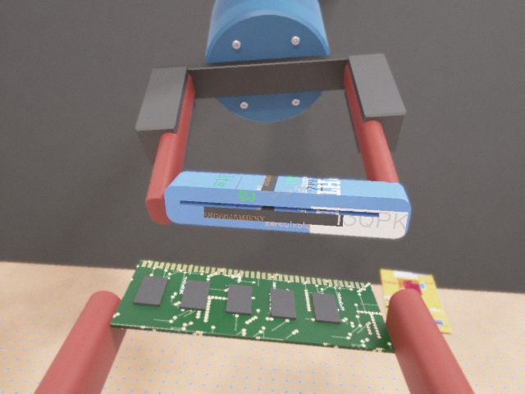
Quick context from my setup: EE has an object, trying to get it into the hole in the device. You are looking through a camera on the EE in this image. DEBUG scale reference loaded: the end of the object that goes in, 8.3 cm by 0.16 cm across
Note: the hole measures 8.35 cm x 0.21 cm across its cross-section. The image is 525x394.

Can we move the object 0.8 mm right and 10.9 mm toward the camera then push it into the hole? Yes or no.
No. Tilt the object's rear end 9° left and 2° away from the camera, pivoting on its leading end. Turn it 8° counterclockwise, as seen from its rear end. Then make that move, and push it straight in.
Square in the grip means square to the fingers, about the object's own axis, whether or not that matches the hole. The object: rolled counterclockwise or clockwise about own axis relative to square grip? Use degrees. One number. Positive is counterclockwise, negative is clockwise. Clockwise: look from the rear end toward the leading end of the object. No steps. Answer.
-8
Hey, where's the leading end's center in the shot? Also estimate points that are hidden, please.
(256, 273)
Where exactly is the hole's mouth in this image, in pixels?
(276, 208)
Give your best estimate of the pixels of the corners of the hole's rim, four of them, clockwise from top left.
(183, 200), (375, 212), (375, 217), (183, 205)
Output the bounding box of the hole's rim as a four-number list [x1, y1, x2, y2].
[183, 200, 375, 217]
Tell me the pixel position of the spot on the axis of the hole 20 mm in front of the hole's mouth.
(269, 232)
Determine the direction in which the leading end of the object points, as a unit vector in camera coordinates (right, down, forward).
[0.00, -0.43, 0.90]
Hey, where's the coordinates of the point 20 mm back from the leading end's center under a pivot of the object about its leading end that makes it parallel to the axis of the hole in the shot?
(246, 310)
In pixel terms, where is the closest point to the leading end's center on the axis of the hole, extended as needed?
(265, 249)
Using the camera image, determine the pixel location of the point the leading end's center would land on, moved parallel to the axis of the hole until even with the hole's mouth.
(268, 229)
